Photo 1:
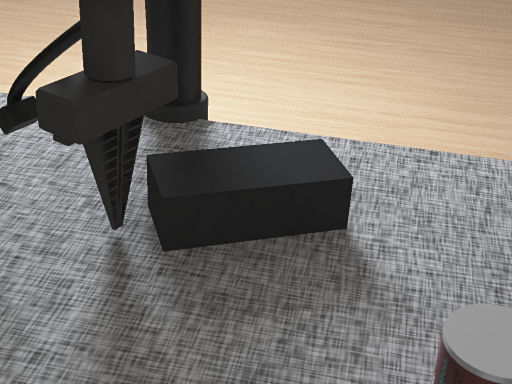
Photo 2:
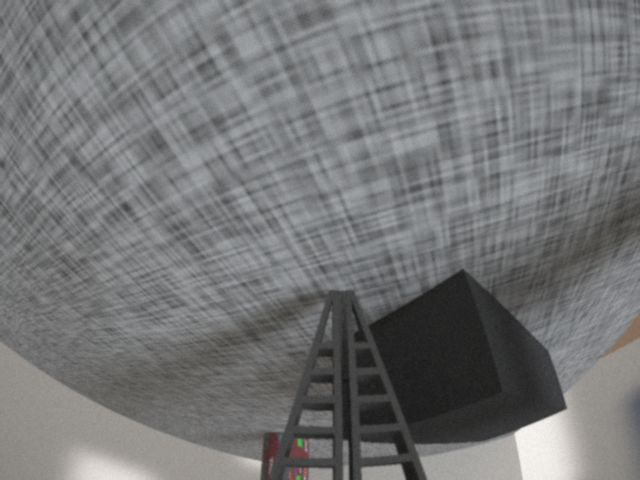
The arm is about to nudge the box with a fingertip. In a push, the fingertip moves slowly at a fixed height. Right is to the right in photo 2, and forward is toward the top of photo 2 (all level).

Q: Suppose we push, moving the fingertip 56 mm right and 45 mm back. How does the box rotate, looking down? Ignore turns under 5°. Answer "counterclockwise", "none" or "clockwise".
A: none

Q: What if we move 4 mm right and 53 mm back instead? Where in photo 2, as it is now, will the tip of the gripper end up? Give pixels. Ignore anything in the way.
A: [343, 345]

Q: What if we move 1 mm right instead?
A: [344, 292]

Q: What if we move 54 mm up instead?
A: [344, 410]
